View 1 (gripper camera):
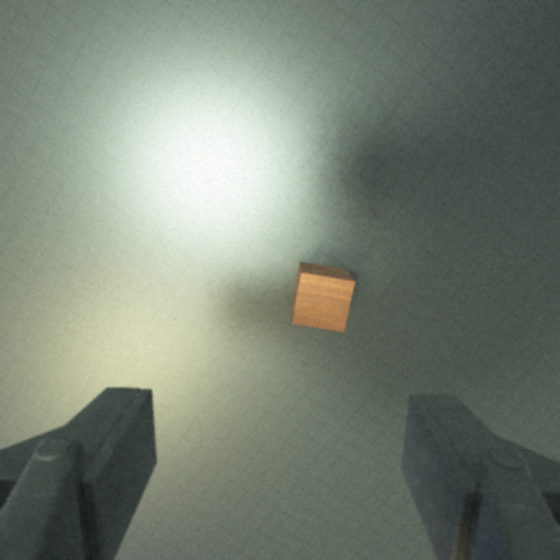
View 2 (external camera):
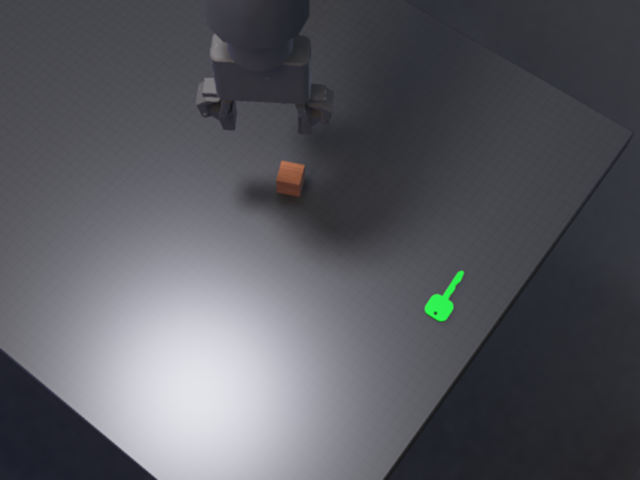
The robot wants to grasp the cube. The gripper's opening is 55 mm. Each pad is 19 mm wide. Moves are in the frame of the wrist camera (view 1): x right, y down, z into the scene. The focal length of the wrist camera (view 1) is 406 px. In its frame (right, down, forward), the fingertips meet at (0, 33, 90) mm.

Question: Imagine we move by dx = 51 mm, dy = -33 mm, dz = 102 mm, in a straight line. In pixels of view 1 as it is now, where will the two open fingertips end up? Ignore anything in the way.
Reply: (328, 277) and (445, 280)

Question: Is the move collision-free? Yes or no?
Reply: No
